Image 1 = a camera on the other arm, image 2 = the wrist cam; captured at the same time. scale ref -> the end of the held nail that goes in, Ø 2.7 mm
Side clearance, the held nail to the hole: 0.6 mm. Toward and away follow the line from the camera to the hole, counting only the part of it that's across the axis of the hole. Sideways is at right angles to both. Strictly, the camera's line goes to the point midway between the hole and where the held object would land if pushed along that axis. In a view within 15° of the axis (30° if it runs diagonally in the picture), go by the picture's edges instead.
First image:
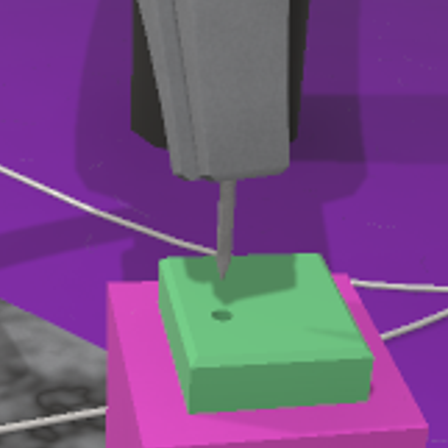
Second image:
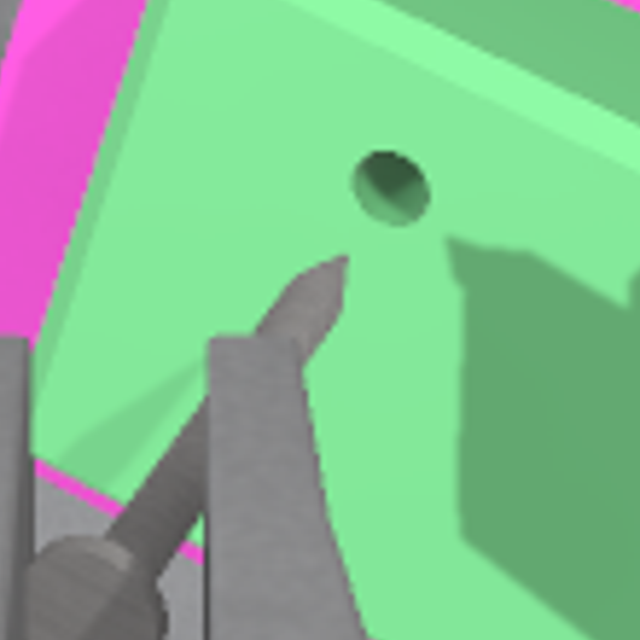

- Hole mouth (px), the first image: (222, 315)
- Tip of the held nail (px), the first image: (222, 279)
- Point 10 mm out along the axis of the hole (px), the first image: (225, 267)
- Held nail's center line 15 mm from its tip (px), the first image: (226, 204)
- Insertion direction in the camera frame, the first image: [-0.12, 0.85, 0.52]
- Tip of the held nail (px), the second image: (344, 257)
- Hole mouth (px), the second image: (390, 188)
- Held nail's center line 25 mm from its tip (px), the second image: (126, 563)
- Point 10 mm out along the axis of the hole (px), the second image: (318, 291)
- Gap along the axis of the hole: 7 mm
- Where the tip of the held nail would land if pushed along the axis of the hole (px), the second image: (396, 182)
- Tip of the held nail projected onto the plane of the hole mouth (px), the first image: (219, 315)
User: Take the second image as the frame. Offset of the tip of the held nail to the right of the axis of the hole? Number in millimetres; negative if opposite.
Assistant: 0
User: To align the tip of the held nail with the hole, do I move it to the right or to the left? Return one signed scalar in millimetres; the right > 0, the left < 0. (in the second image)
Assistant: 0
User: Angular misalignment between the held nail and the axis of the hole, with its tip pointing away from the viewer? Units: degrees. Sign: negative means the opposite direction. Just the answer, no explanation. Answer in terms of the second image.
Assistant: 0
